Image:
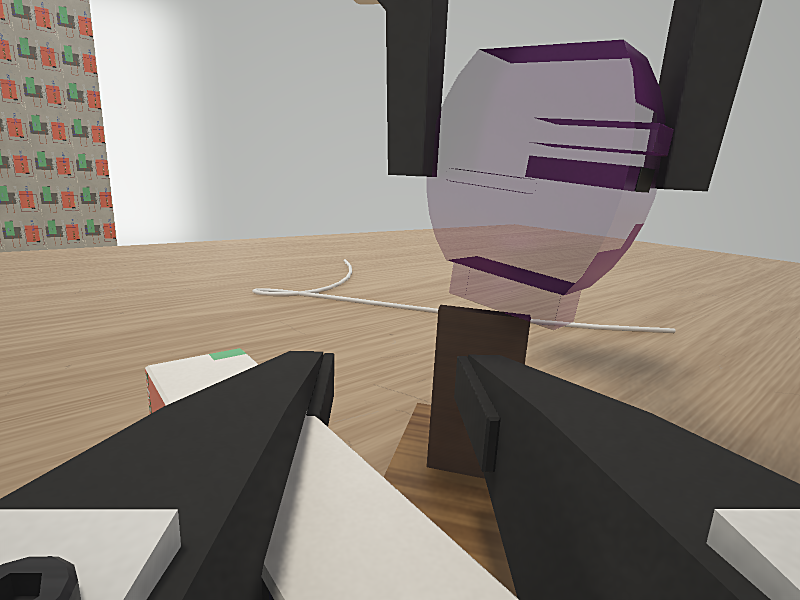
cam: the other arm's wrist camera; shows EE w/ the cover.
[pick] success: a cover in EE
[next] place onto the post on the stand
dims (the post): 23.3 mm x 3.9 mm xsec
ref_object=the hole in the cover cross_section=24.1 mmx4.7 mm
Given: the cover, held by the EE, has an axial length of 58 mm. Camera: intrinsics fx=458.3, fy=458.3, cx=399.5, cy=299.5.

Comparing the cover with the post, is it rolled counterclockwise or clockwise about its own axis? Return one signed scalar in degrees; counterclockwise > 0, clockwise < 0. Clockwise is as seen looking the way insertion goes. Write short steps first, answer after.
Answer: Across its lower end, its midline runs from (459, 290) to (564, 326)
Matched to the post, that would run from (448, 296) to (570, 318)
So it's rolled about 29° clockwise
Answer: -29
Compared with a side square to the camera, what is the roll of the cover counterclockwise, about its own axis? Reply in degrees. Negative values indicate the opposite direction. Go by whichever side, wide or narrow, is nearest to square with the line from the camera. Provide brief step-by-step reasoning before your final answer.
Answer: Across its lower end, its midline runs from (459, 290) to (564, 326)
Square to the camera, that would run from (449, 295) to (570, 319)
So it's rolled about 28° clockwise
Answer: -28
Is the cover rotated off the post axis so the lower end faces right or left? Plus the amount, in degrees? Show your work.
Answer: Lower end at (507, 307)
50 mm back along its center line: (550, 94)
If it were straight, that would be at (532, 94)
The difference has a component of 17.3 px right
At about 4.63 px/mm, that's 17.3 / 4.63 = 3.7 mm
Its top leans asin(3.7 / 50) = 4° that way, so its lower end points left
Answer: Left, 4 deg
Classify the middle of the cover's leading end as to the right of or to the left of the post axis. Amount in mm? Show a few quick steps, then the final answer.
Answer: Lower end at (507, 307), post at (484, 311)
Gap along the axis ≈ 1.8 mm
Pushed straight on, it lands at (507, 313)
Its miss has a component of 23.2 px right
Scale that way ≈ 3.98 px/mm
Offset = 23.2 / 3.98 = 5.8 mm
Answer: Right, 5.8 mm
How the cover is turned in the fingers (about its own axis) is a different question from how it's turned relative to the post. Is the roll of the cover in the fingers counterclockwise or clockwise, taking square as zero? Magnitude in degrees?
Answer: Clockwise, 30 deg
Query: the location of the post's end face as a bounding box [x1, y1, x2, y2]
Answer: [438, 304, 530, 319]
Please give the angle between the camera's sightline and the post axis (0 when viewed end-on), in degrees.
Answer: 74 deg
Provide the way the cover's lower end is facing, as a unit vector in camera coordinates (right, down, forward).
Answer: [-0.12, 0.95, 0.30]
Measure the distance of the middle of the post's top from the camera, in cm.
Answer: 12.0 cm
